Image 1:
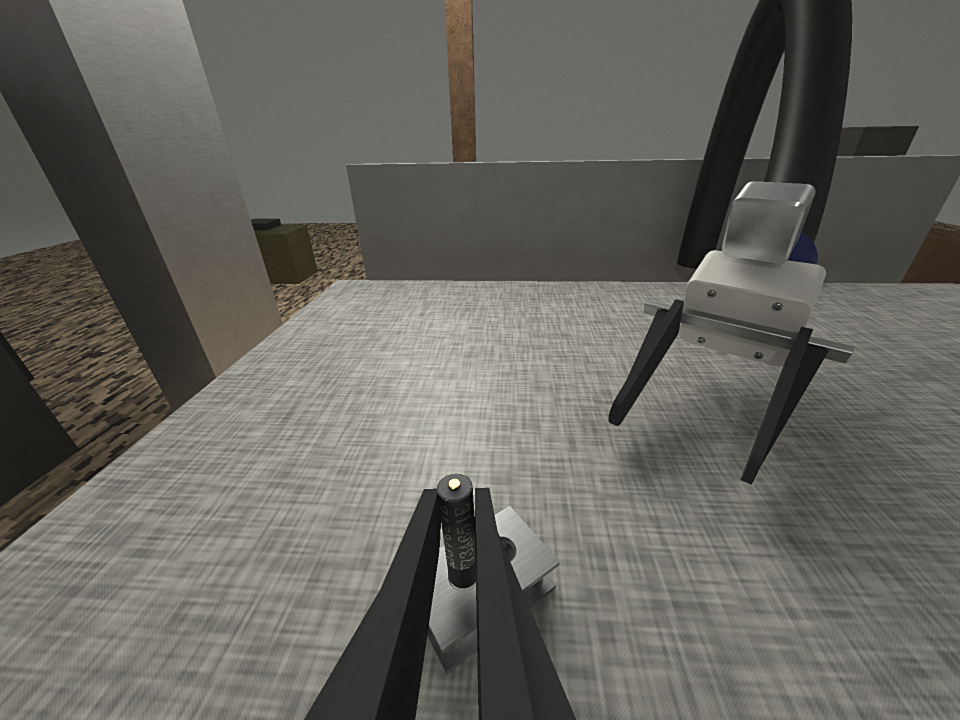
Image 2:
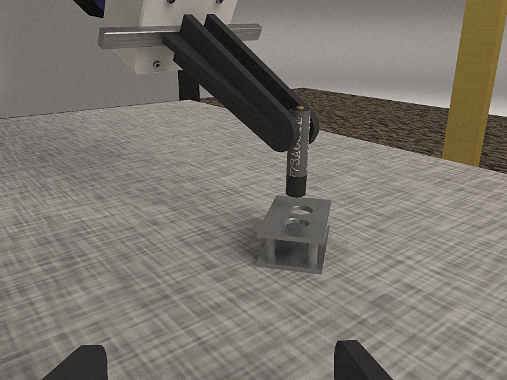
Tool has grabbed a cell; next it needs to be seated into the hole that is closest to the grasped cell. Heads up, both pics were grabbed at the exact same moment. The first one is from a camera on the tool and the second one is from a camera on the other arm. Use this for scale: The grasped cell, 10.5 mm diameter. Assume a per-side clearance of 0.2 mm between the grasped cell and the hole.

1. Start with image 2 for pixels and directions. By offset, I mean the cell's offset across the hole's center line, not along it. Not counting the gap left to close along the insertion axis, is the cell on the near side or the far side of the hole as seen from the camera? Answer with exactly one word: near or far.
far

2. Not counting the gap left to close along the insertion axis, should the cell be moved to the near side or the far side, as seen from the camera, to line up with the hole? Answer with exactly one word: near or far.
near

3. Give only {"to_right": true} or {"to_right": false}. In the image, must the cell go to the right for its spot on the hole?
{"to_right": true}

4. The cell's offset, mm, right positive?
-3 mm
